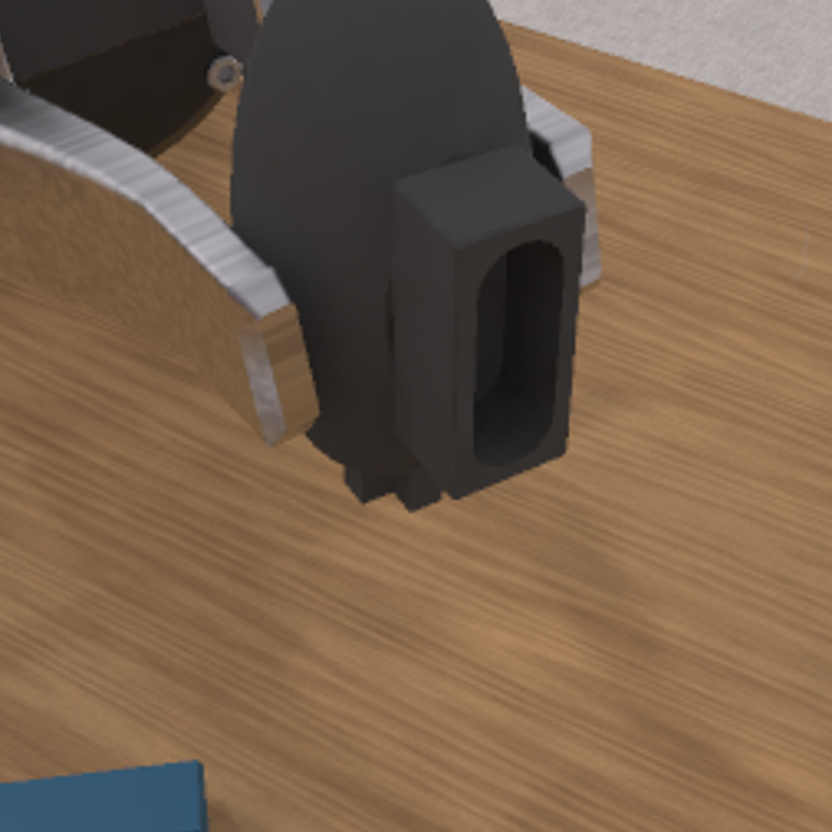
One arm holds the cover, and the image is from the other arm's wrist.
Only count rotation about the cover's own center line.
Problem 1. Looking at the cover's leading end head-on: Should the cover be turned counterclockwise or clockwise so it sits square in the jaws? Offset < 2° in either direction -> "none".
Counterclockwise
